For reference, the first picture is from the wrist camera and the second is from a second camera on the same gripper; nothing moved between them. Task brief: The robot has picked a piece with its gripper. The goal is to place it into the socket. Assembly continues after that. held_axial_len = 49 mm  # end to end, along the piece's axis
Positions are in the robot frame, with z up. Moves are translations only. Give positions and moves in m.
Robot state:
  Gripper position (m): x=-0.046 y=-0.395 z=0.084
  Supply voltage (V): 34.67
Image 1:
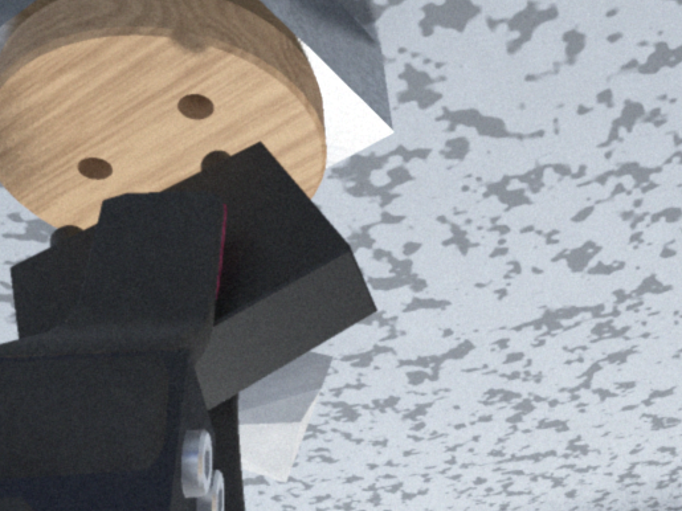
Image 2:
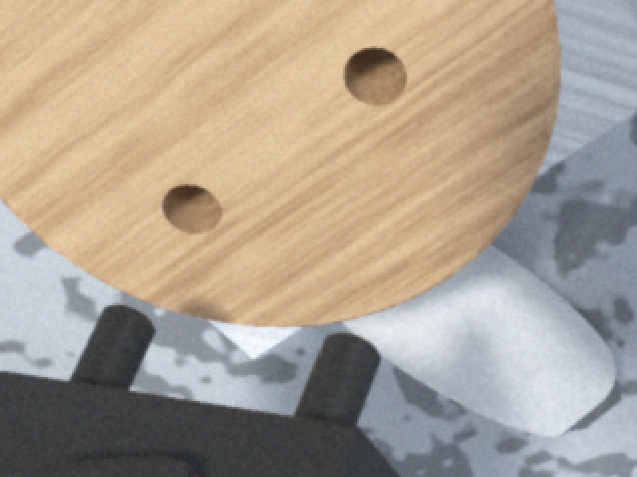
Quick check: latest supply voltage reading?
34.67 V
